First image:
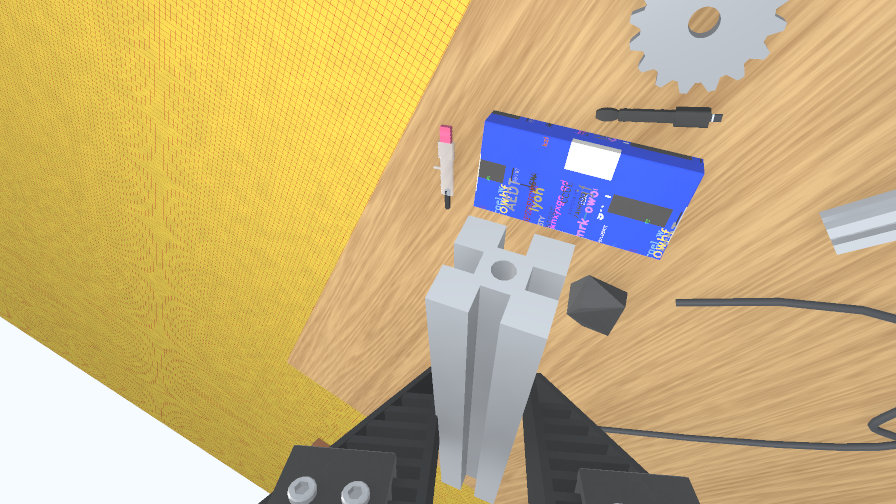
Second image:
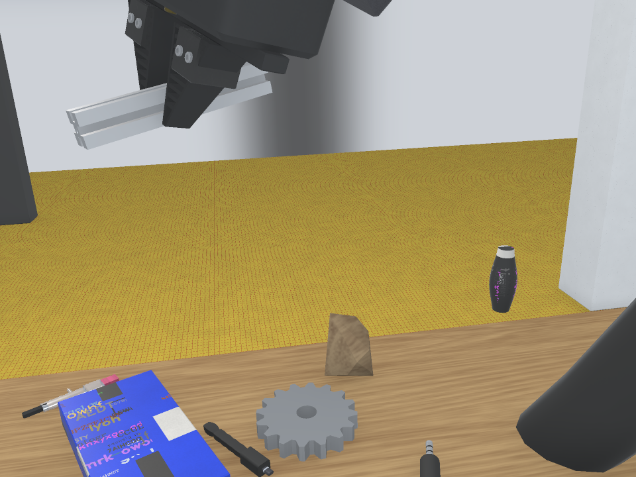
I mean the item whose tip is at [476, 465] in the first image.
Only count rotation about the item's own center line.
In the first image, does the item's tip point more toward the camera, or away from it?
Away
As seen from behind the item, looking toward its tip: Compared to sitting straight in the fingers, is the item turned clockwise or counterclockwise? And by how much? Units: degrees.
17.5 degrees clockwise
